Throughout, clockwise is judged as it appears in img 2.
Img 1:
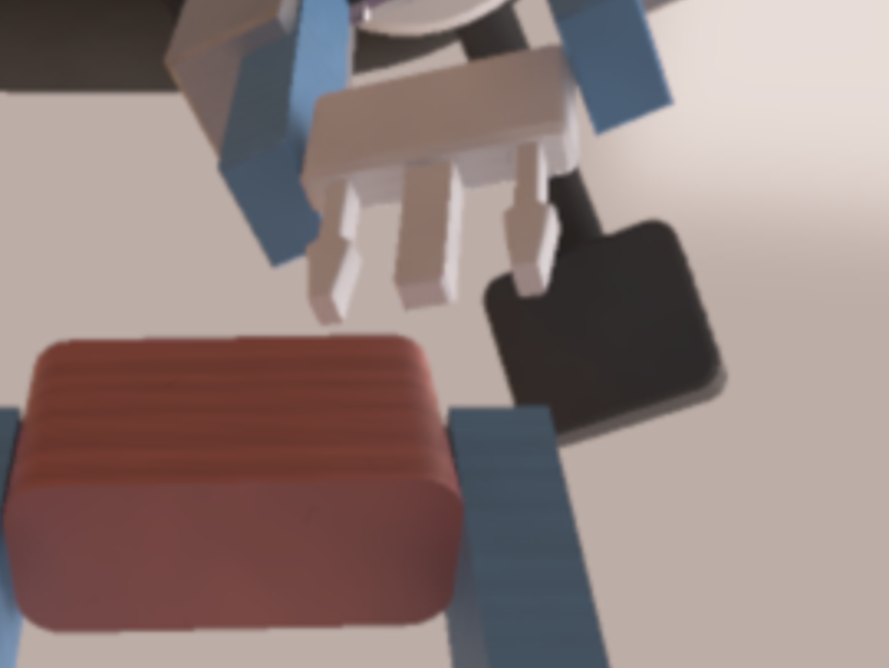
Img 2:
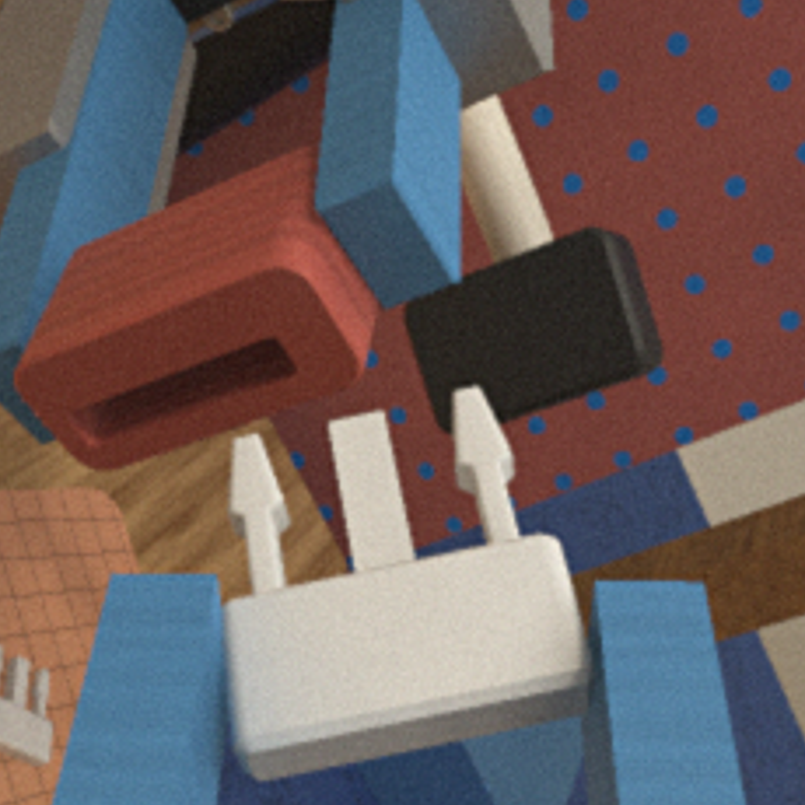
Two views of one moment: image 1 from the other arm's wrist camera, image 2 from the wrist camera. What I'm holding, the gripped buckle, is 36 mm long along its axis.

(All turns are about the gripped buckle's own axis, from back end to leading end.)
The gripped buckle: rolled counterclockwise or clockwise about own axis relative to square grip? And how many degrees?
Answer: 7° counterclockwise

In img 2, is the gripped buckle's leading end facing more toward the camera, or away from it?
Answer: away

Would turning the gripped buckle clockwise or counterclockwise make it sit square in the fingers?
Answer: clockwise
